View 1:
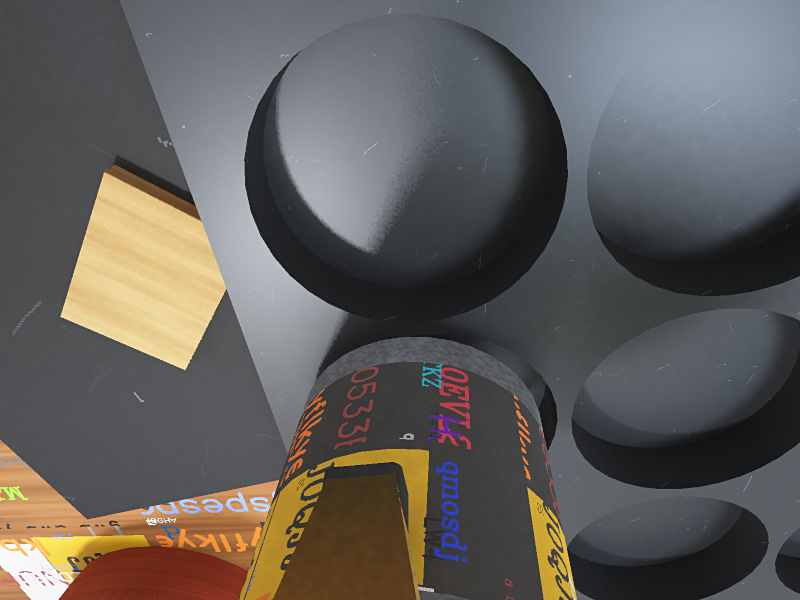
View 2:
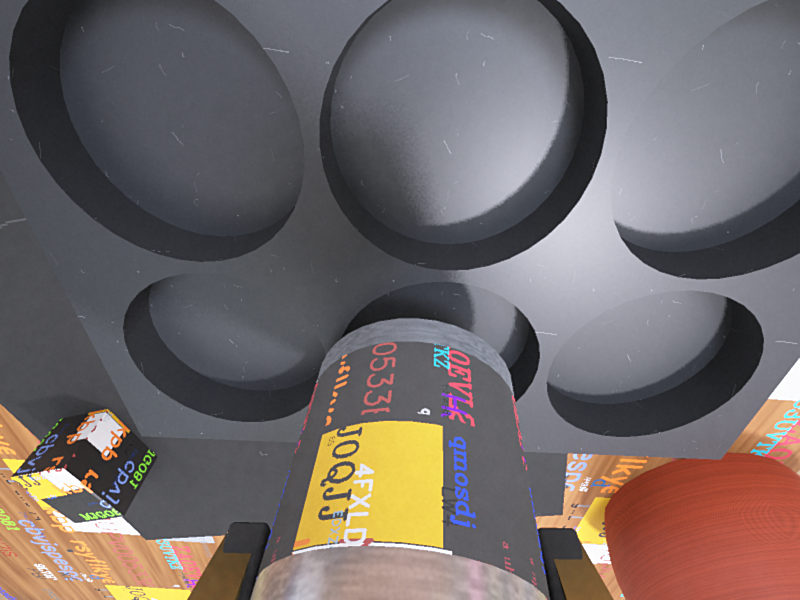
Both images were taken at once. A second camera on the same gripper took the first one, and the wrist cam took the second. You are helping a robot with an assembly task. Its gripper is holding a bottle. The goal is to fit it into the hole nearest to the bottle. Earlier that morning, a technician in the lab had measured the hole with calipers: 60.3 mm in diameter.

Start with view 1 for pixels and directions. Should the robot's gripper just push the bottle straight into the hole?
No. Swing the bottle's tail end 2.8 deg right and 2.3 deg farther from the camera, pivoting on its leading end. Shift the bottle 3.8 mm right and 6.5 mm farther from the camera. Then slide it straight in.
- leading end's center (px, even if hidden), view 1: (420, 426)
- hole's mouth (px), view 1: (436, 428)
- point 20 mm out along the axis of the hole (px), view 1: (438, 496)
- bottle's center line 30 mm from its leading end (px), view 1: (413, 540)
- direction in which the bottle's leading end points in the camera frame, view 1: [0.08, -0.52, 0.85]
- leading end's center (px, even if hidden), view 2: (414, 385)
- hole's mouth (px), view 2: (437, 365)
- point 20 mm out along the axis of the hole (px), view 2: (440, 419)
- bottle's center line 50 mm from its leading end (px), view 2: (402, 577)
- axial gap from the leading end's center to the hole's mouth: 5.5 mm
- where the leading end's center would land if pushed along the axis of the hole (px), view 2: (414, 372)
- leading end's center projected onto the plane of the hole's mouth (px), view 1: (420, 410)

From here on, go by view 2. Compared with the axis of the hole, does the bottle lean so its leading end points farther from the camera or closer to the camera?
closer

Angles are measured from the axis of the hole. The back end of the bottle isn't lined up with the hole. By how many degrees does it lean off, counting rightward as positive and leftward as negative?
-2.8°

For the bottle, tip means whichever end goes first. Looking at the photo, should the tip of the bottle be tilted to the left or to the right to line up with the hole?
To the left.
